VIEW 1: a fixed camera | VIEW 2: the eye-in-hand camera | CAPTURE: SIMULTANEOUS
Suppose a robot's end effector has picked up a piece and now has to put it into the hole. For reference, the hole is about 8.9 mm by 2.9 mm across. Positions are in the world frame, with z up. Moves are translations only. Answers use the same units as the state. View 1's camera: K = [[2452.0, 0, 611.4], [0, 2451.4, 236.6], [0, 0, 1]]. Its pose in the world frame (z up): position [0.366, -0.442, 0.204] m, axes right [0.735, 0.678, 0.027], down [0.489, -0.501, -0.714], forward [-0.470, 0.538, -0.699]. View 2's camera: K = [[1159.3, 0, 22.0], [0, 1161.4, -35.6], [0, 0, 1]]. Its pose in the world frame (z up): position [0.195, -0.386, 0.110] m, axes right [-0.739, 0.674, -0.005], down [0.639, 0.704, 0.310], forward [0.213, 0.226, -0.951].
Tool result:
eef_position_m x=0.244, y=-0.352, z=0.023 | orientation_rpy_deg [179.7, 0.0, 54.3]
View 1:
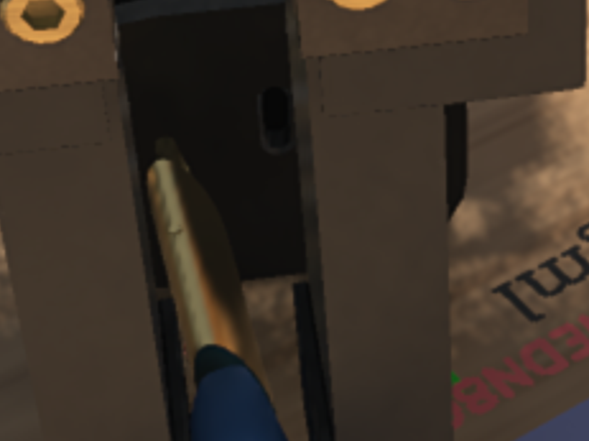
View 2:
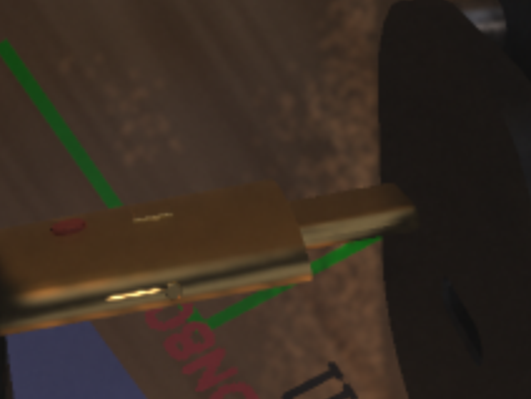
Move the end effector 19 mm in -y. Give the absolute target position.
x=0.244, y=-0.371, z=0.023
